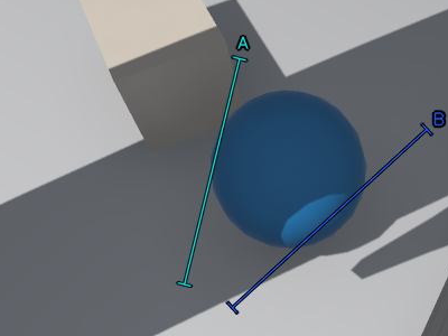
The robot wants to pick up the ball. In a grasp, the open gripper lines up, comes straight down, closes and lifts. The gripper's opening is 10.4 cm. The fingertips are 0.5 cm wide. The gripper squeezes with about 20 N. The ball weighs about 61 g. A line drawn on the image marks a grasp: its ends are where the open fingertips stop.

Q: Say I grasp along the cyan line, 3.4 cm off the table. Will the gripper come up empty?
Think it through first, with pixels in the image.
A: Open fingertips: (184, 284) and (239, 58)
Way in: clear.
The fingers overlap it by 1.0 cm from their tips.
They only catch its edge, so the first finger pushes it aside.
Answer: Yes.
